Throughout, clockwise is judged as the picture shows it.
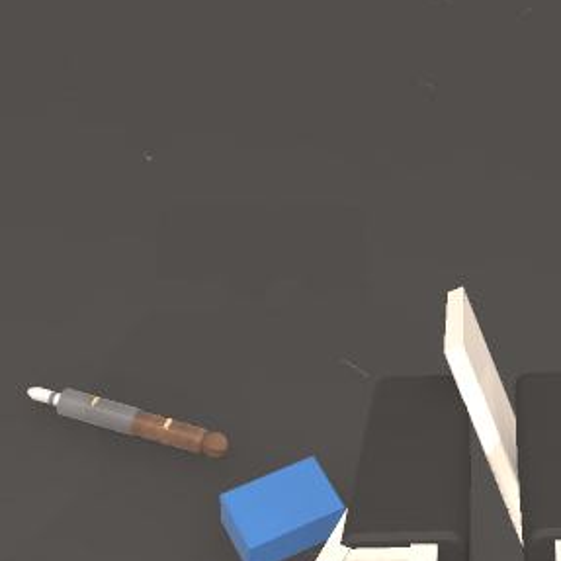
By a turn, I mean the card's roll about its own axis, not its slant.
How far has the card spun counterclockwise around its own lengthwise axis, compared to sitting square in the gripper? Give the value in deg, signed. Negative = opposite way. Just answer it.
+19.7
